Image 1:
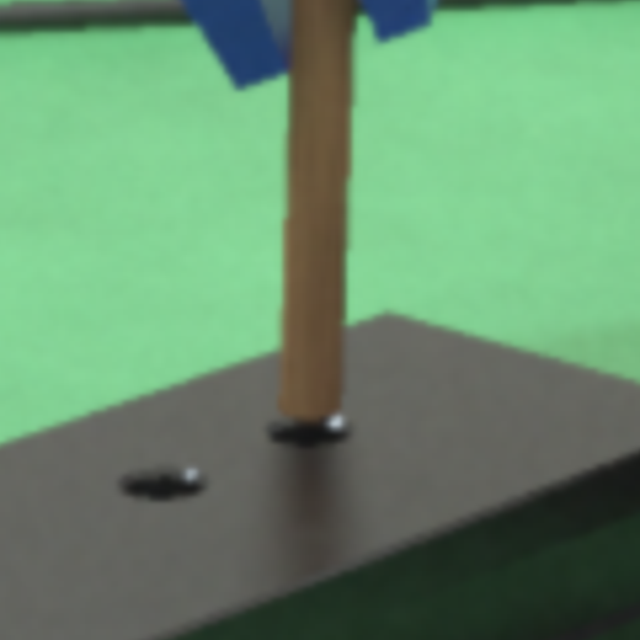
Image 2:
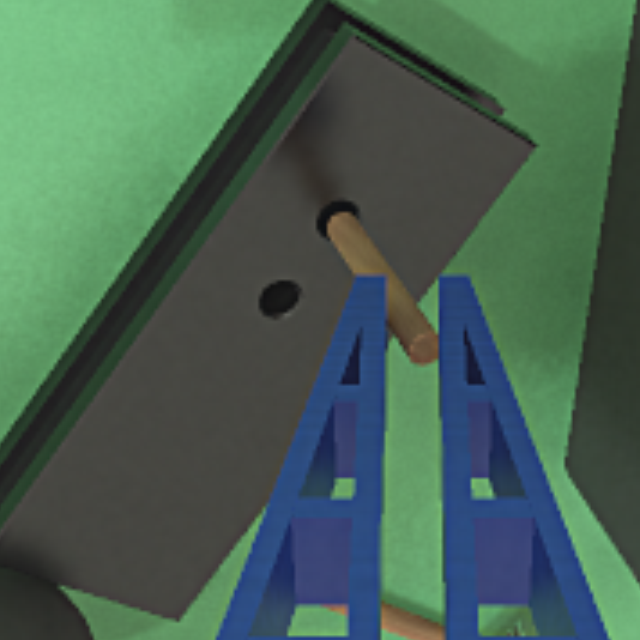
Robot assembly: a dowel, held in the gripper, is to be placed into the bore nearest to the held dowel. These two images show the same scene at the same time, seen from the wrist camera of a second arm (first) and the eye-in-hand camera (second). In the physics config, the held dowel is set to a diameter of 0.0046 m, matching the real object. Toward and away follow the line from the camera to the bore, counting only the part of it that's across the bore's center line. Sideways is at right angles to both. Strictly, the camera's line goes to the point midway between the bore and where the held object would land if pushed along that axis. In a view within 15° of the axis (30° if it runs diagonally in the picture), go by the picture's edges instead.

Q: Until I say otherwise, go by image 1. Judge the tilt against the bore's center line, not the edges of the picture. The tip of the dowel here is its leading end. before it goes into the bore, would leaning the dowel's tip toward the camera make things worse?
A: yes
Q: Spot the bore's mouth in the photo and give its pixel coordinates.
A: (309, 431)
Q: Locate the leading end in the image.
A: (310, 411)
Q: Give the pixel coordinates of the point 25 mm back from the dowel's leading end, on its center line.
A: (321, 69)
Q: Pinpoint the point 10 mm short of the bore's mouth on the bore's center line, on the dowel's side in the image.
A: (311, 299)
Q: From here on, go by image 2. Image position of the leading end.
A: (342, 226)
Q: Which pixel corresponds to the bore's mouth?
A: (338, 220)
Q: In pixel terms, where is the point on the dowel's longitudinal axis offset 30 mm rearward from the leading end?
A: (412, 329)
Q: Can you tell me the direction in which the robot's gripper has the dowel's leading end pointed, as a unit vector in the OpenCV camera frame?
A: [-0.34, -0.38, 0.86]
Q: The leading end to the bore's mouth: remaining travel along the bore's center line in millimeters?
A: 1.6 mm
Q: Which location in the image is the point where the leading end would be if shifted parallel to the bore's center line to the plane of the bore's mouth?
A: (338, 221)
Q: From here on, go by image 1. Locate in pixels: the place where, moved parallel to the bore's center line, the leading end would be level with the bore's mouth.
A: (309, 431)
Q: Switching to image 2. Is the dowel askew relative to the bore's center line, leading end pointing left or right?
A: Left
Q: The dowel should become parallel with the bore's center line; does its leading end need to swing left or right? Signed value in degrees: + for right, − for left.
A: +2
